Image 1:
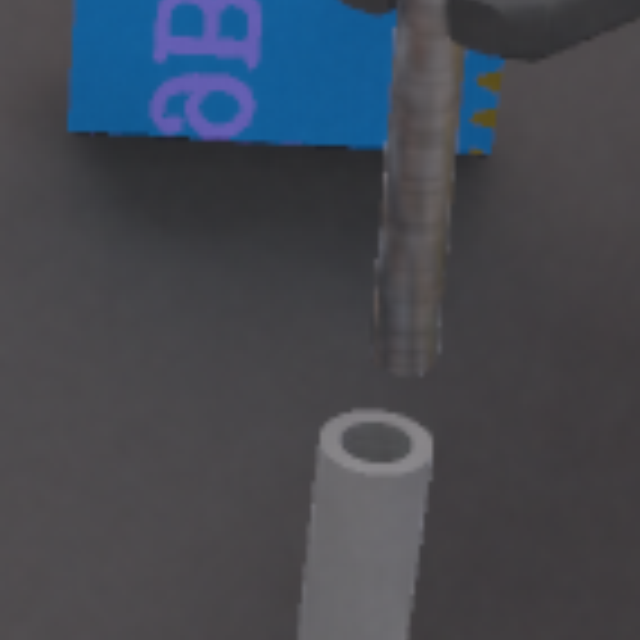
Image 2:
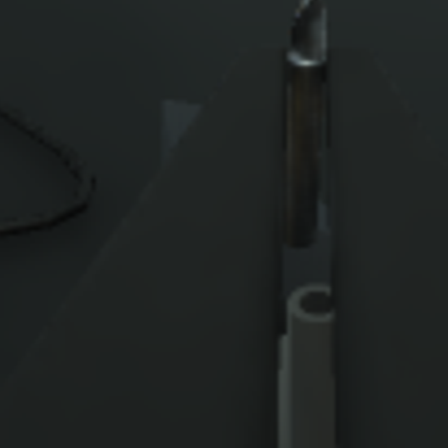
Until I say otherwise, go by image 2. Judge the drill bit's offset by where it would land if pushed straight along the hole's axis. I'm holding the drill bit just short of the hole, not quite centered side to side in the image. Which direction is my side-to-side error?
Leftward.
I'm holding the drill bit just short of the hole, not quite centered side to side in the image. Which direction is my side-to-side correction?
Rightward.
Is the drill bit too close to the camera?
No.
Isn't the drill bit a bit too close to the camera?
No
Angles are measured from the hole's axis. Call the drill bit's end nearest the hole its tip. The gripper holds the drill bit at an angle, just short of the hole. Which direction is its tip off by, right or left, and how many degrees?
Left, 2 degrees
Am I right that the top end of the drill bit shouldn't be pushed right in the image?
Yes
